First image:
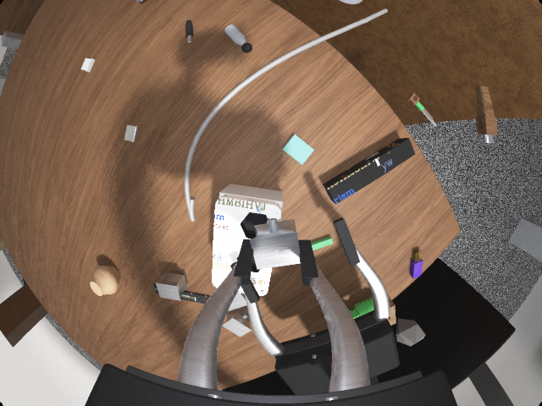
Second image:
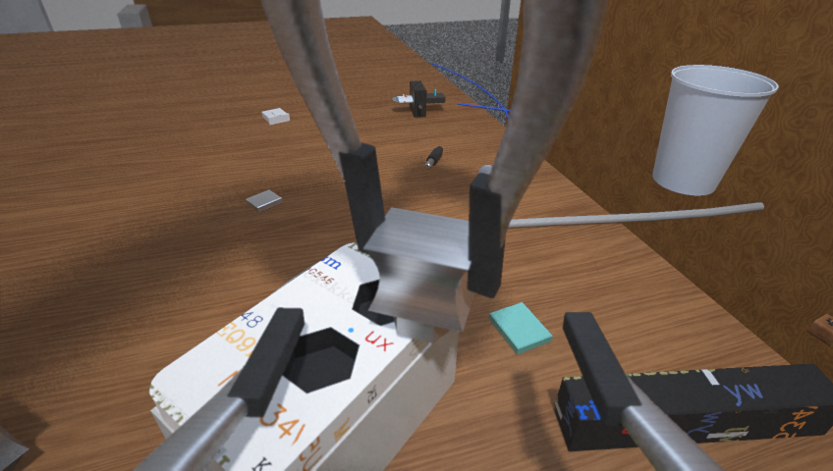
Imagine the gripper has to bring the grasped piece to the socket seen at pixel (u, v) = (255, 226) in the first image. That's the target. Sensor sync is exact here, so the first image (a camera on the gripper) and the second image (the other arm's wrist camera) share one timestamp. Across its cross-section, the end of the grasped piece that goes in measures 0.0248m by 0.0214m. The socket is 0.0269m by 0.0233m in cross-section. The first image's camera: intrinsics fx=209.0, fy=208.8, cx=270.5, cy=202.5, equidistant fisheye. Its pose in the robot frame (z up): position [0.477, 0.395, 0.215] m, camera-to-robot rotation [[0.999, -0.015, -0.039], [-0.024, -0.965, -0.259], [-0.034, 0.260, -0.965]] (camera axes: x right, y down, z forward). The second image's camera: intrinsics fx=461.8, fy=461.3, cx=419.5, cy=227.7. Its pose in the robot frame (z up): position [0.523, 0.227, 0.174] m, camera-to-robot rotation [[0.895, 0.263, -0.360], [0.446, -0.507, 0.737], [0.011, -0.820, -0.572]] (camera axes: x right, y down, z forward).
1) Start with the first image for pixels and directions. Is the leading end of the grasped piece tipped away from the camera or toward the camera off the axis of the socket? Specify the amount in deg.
0°

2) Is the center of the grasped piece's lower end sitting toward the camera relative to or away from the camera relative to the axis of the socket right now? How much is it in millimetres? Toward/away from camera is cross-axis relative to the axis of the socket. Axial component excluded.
away, 1 mm

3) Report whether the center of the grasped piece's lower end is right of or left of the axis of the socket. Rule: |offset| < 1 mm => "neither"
right

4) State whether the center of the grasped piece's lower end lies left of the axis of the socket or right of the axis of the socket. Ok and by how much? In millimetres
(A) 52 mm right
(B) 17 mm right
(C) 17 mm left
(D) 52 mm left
B

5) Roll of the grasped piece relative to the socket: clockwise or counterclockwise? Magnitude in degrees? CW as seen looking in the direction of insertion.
counterclockwise, 19°

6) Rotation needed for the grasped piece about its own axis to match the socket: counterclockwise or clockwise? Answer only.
clockwise
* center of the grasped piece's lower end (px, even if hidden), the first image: [276, 231]
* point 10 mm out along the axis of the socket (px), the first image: [254, 231]
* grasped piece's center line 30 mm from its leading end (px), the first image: [276, 248]
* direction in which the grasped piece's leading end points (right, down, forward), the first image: [0.04, -0.26, 0.96]
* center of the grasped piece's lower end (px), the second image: [424, 317]
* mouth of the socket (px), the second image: [386, 299]
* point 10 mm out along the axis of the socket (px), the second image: [385, 278]
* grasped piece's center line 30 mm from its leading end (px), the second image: [425, 248]
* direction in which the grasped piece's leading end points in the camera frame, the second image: [-0.01, 0.82, 0.57]
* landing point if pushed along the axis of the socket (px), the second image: [424, 321]
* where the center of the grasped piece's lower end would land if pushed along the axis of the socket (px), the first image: [276, 230]

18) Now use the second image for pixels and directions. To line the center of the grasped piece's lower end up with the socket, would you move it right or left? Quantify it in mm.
left, 13 mm

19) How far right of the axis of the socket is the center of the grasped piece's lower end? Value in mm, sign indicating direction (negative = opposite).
13

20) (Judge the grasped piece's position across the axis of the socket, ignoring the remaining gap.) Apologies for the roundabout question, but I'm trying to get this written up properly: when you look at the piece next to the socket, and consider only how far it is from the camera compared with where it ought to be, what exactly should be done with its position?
Move it farther from the camera

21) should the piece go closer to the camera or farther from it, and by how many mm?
farther from the camera, 11 mm
